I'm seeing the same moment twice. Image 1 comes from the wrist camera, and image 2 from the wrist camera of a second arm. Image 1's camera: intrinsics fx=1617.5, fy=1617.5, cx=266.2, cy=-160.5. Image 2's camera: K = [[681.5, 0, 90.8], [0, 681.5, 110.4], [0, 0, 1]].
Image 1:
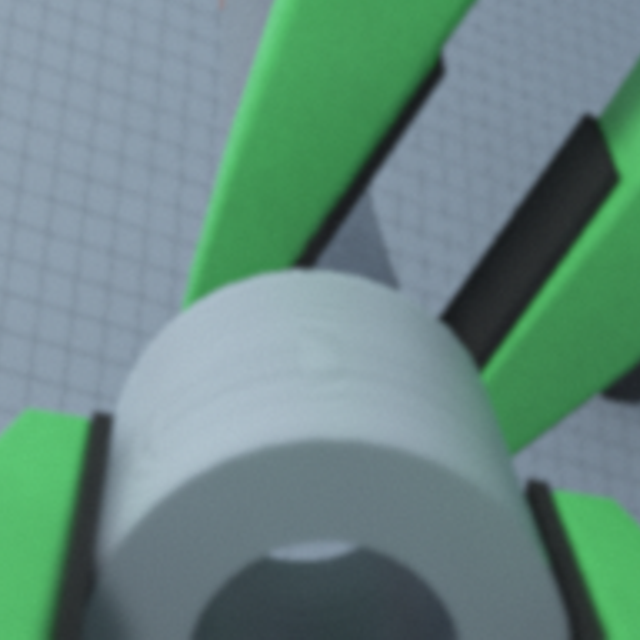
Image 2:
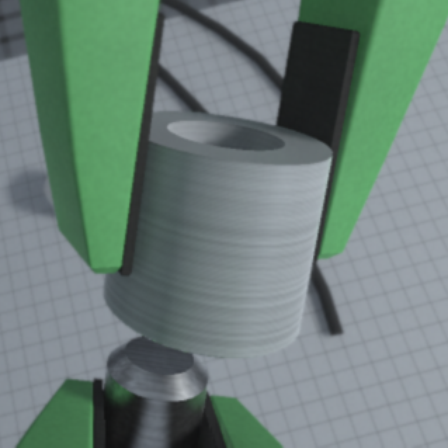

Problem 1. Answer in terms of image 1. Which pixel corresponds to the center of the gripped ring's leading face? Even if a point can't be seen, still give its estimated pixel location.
(304, 456)
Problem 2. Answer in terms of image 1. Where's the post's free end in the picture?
(344, 437)
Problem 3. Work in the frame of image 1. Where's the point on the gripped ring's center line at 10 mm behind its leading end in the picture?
(312, 546)
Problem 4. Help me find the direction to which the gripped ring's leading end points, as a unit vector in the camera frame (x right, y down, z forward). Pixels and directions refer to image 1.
[-0.02, -0.11, 0.99]
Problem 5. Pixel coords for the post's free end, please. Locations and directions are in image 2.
(159, 354)
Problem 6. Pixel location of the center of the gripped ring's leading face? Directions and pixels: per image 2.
(199, 304)
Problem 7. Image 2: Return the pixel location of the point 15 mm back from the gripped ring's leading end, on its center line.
(217, 185)
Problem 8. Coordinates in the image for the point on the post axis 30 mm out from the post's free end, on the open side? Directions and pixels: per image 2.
(192, 116)
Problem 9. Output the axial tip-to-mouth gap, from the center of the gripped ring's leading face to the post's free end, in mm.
7
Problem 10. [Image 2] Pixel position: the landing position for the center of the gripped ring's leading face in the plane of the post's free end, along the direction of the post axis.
(191, 359)
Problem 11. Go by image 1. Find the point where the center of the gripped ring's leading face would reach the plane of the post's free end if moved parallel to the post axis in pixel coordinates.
(297, 401)
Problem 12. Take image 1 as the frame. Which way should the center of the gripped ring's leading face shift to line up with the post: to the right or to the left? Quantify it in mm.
3 mm right
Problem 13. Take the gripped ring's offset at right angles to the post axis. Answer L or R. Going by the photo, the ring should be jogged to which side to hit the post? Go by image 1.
R
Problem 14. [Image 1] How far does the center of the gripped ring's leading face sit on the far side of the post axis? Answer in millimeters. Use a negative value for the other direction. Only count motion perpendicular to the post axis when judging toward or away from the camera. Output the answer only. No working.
-3
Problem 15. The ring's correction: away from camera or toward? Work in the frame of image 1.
Away from the camera.
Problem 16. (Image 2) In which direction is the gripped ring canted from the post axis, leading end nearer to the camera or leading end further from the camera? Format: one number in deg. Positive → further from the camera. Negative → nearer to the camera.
-1
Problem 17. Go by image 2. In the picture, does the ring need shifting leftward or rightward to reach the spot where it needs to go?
It needs shifting leftward.
